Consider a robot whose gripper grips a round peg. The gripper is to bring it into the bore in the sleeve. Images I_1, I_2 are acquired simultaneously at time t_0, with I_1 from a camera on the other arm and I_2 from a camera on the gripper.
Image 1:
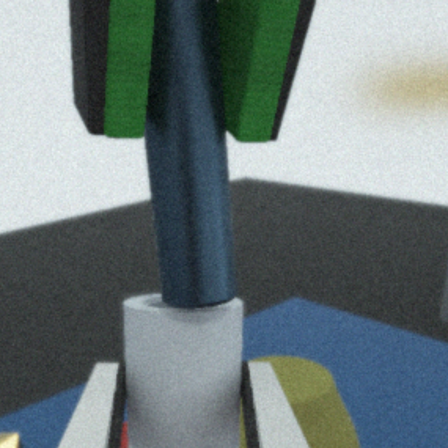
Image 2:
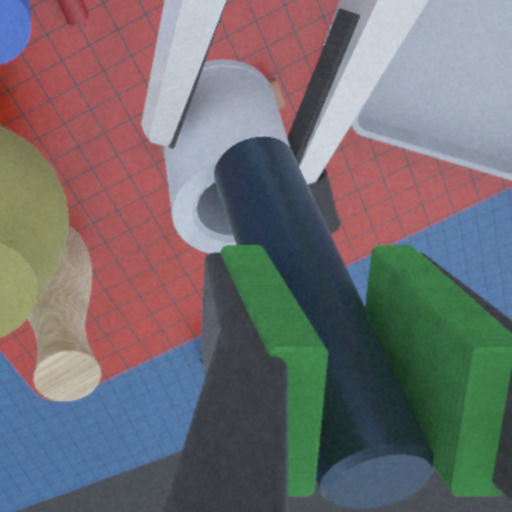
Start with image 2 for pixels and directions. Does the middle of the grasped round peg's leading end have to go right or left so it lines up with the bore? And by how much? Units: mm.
5.2 mm left

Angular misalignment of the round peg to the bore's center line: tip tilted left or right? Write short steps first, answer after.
Tip at (252, 165)
50 mm back along its center line: (326, 349)
If it were straight, that would be at (297, 350)
The difference has a component of 28.7 px right
At about 6.04 px/mm, that's 28.7 / 6.04 = 4.8 mm
Its back end leans asin(4.8 / 50) = 6° that way, so its tip points left
So: left

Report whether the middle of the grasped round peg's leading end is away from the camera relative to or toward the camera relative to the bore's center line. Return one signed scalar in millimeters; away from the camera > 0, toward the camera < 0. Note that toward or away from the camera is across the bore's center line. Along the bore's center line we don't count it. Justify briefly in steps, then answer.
Image 2: tip at (252, 165), bore at (237, 209)
Image 1: tip at (200, 301), bore at (183, 301)
Let g be the gap along the axis, d the offset away from image 2's camera, and s the offset to the right in image 2
s ≈ 5.2 mm
In image 2 it looks -8.6 mm out along the axis: 0.68 g + 0.73 d - 0.01 s = -8.6
In image 1 it looks 0.1 mm out along the axis: 0.99 g + 0.13 d - 0.09 s = 0.1
Solving: g = 2.4 mm, d = -14.0 mm
So: -14.0

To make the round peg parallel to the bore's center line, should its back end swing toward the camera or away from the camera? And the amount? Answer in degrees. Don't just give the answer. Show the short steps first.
Tip at (252, 165)
50 mm back along its center line: (326, 349)
If it were straight, that would be at (297, 350)
The difference has a component of 5.4 px away from the camera
At about 3.6 px/mm, that's 5.4 / 3.6 = 1.5 mm
Its back end leans asin(1.5 / 50) = 2° that way, so its tip points toward the camera
So: 2 degrees toward
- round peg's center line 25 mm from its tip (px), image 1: (189, 186)
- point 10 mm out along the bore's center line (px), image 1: (183, 261)
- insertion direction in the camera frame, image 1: [0.00, 0.96, 0.28]
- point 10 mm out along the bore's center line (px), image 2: (244, 240)
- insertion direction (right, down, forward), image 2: [0.00, -0.68, 0.74]
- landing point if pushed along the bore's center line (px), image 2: (250, 158)
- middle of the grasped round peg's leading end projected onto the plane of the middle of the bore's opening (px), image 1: (200, 312)
